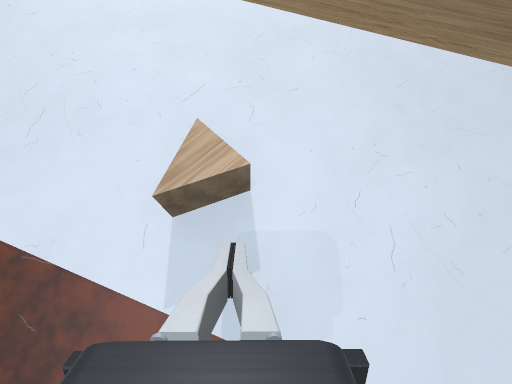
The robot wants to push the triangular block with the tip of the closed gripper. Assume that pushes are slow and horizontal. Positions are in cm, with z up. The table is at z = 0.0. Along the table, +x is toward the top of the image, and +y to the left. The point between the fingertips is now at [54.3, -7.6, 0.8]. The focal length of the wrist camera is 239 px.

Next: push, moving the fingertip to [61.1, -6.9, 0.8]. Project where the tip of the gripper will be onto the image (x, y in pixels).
[227, 155]

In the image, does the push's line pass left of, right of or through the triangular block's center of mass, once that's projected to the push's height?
Right of it

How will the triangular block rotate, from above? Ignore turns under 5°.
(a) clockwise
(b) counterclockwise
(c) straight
b

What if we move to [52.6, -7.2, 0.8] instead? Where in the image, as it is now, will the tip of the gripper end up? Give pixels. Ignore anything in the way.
[224, 285]
